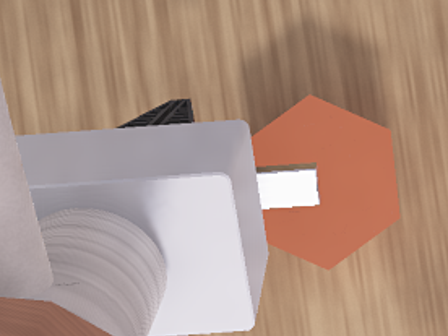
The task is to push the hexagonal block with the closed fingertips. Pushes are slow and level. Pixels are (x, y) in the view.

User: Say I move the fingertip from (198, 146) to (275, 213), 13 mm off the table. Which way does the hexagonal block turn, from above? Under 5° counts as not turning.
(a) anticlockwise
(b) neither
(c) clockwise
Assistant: a
